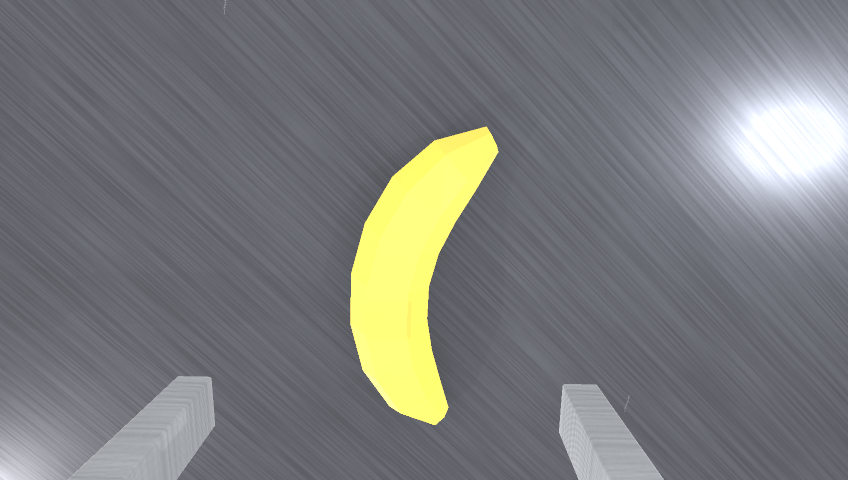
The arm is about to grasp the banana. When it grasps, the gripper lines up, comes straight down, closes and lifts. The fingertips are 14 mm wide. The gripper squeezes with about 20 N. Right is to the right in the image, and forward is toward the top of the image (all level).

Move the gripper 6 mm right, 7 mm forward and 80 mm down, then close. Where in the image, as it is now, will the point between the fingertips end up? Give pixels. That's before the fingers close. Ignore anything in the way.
[417, 286]

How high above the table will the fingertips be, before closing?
9 mm

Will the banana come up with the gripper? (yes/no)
yes

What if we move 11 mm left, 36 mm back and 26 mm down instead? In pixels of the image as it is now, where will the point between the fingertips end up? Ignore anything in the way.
[360, 464]

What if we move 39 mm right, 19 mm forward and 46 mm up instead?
[597, 447]

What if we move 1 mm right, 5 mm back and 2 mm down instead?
[391, 419]

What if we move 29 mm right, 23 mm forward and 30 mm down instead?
[488, 286]
